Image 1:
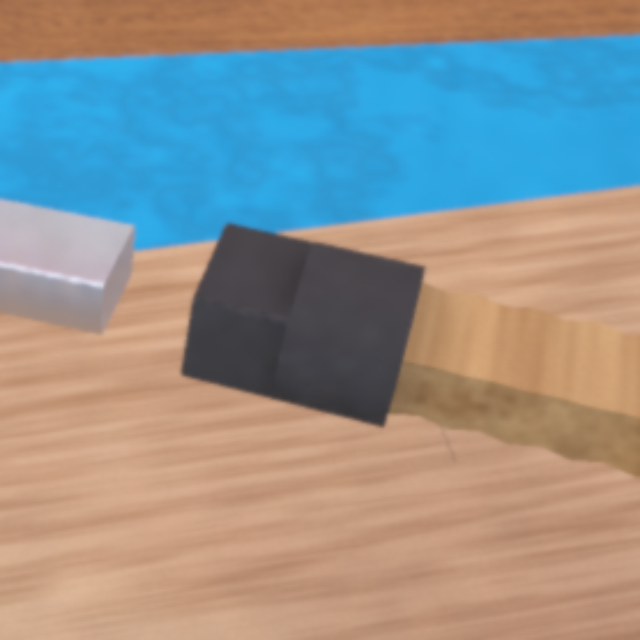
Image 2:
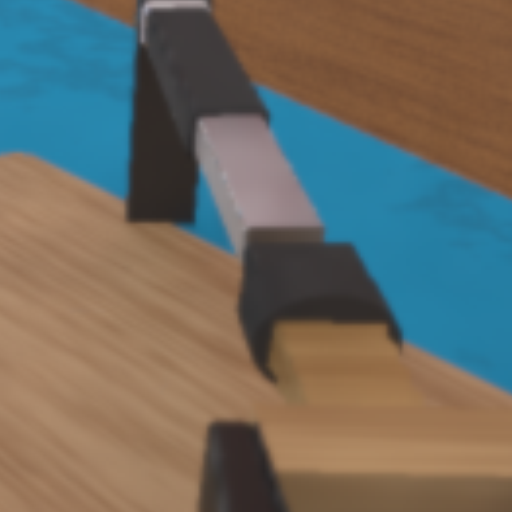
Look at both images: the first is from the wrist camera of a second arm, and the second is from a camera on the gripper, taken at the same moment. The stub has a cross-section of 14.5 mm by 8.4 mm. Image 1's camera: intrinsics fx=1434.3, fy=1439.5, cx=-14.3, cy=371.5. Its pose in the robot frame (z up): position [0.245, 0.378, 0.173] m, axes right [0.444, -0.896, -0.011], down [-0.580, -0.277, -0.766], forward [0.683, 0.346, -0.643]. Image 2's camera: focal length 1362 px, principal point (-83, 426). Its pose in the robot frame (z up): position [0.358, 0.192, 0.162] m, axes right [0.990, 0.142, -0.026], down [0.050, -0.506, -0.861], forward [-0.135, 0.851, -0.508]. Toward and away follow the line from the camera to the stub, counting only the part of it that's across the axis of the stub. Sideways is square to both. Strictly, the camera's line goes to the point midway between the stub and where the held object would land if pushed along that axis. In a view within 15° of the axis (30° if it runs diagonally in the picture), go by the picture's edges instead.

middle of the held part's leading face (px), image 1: (203, 297)
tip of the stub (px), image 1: (118, 279)
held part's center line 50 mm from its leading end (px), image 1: (609, 395)
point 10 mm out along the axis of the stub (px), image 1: (192, 295)
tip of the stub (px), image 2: (283, 248)
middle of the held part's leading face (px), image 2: (295, 274)
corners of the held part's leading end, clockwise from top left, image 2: (246, 240), (355, 242), (342, 306), (237, 304)
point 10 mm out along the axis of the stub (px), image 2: (293, 270)
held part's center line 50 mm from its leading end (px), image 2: (362, 428)
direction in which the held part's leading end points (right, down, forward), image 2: [0.04, -0.54, 0.84]
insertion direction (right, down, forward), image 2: [0.04, -0.51, 0.86]
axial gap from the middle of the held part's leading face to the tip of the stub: 11.4 mm
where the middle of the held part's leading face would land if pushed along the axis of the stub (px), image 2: (282, 248)
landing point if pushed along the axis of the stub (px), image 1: (118, 279)
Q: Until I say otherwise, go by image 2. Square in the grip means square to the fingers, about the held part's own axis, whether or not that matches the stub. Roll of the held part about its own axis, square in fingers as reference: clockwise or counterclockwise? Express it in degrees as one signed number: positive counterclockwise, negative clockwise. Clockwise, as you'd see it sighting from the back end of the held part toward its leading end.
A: 0.0
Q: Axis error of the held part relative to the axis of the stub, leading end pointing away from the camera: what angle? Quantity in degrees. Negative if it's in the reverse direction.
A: -2.2
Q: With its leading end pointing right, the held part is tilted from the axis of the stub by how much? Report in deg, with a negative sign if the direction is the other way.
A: 1.0
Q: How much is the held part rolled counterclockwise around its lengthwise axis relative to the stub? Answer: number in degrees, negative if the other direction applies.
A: -1.6
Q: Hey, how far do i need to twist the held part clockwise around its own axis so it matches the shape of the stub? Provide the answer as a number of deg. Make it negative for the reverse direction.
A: -1.6
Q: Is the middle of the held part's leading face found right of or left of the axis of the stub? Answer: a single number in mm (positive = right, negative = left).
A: 0.0
